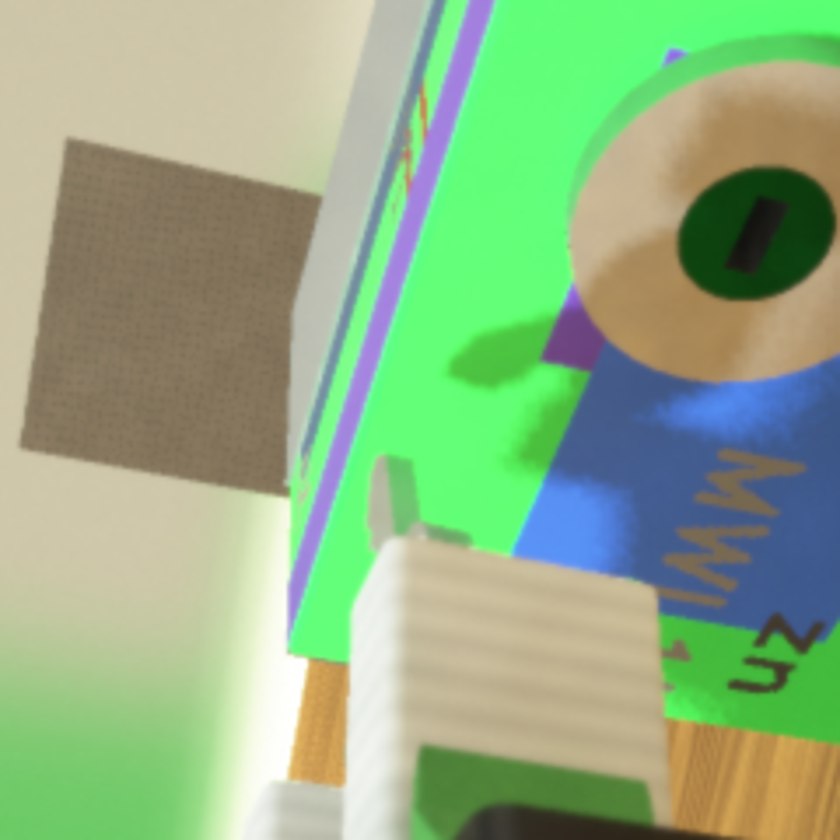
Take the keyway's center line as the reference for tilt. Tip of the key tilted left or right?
Left

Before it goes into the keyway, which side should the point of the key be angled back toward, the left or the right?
It should be angled back toward the right.

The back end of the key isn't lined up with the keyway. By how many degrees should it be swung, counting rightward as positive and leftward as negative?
-4.7°

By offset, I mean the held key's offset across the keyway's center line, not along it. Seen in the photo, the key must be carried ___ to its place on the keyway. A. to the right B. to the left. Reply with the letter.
A

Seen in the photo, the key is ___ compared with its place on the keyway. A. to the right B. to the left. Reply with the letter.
B

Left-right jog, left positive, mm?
-30.9 mm

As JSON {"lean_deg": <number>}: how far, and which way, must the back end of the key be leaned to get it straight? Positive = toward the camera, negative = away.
{"lean_deg": -10.9}

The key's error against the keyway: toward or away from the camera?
Away

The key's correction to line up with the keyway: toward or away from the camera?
Toward
